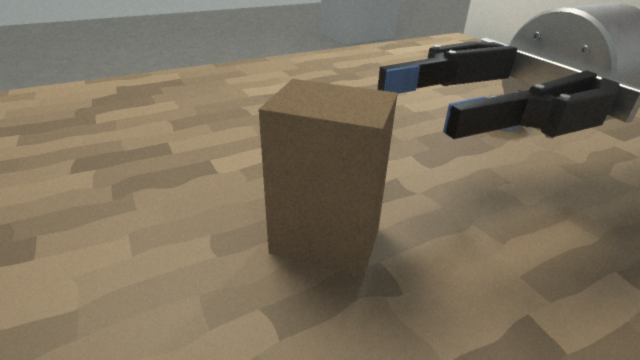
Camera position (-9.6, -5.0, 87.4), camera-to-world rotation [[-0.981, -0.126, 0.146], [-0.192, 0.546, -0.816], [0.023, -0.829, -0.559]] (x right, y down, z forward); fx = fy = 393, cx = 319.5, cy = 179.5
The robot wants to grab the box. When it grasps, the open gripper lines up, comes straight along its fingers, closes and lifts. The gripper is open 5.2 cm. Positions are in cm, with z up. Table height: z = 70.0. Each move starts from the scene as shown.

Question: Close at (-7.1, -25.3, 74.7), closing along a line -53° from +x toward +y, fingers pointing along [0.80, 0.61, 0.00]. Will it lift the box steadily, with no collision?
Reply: No.

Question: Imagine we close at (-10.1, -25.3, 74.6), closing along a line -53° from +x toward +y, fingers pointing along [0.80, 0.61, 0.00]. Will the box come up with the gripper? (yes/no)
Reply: no

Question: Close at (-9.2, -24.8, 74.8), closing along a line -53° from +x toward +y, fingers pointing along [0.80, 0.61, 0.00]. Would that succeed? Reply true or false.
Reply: false

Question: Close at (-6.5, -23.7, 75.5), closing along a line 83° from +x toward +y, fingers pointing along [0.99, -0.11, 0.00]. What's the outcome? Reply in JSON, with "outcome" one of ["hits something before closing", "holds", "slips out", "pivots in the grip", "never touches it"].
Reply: {"outcome": "holds"}
